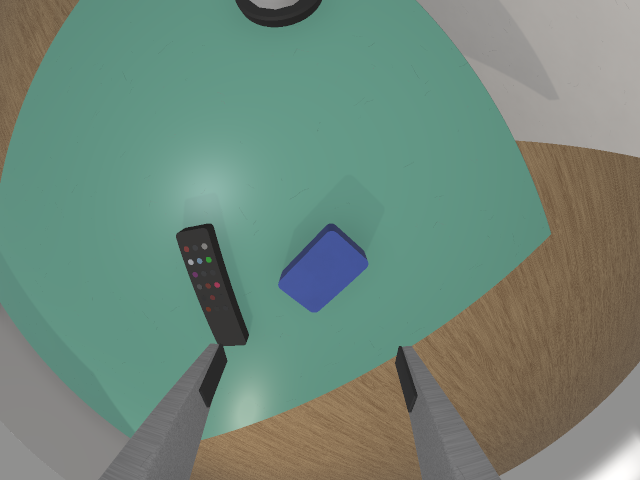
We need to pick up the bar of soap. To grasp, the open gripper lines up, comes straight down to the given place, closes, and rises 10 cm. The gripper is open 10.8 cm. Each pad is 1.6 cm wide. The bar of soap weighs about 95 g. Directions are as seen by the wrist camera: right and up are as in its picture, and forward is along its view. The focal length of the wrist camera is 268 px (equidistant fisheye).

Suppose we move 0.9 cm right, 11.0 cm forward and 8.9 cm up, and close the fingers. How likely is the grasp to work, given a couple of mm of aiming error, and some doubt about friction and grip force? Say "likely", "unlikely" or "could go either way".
unlikely

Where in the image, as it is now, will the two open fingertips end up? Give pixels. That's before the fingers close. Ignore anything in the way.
[268, 222] and [376, 222]

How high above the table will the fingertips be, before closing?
1.5 cm

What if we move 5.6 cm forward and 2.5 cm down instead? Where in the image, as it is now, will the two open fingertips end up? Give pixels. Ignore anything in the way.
[249, 353] and [376, 354]

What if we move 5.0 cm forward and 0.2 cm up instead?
[245, 326] and [379, 327]

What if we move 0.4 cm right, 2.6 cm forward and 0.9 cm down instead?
[242, 350] and [391, 351]

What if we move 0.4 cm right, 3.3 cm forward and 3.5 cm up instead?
[241, 290] and [391, 290]
